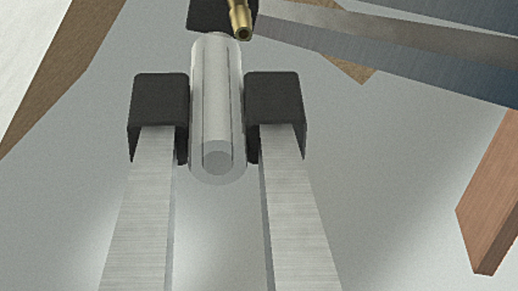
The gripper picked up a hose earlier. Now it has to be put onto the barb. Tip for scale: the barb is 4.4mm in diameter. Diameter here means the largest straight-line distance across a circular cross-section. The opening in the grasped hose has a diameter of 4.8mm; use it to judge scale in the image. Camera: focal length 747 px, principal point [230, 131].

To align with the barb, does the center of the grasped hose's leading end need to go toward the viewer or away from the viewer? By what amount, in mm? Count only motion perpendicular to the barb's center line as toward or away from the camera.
1.7 mm away
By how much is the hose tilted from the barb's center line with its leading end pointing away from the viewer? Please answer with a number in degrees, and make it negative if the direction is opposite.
4.2
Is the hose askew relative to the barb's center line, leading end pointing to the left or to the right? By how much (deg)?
3.4° right
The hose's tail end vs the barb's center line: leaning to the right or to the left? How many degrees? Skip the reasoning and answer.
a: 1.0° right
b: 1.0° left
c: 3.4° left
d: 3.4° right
c
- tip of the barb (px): [243, 34]
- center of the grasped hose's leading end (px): [215, 52]
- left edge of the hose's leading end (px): [191, 55]
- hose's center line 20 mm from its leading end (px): [217, 117]
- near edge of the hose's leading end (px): [212, 31]
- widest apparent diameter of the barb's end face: 18 px
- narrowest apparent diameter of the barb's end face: 15 px
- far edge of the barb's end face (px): [244, 41]
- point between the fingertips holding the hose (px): [216, 92]
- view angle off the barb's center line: 34.4°
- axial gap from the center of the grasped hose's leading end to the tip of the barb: 6.8 mm
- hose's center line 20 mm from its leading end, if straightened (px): [225, 123]
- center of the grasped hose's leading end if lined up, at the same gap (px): [247, 54]
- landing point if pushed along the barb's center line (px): [213, 31]
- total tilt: 5.4°
